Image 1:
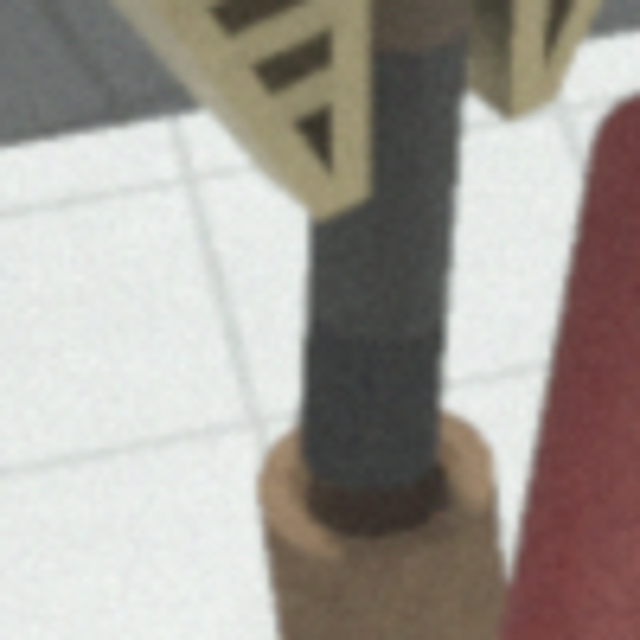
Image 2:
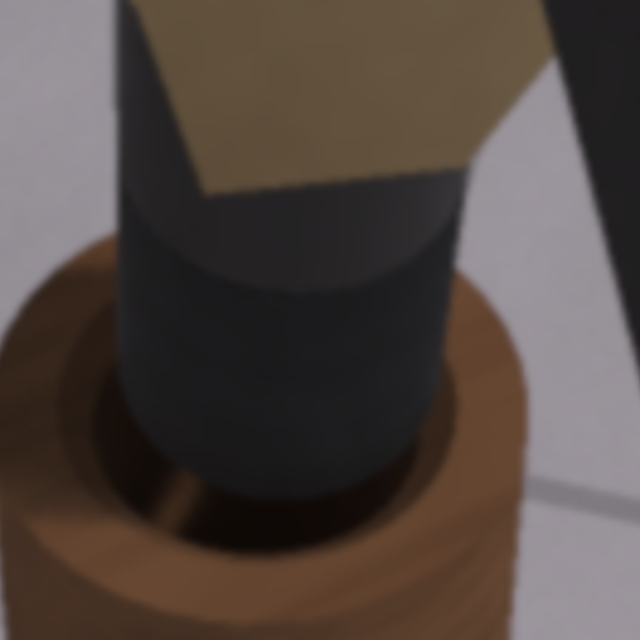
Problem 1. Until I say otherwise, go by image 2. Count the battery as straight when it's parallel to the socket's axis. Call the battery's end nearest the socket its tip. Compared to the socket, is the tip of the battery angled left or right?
Left.
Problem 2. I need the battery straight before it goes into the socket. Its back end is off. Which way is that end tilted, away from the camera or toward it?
Toward the camera.
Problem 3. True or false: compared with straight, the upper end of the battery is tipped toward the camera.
True
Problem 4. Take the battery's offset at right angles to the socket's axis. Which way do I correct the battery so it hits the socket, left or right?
left
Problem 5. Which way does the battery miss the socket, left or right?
right
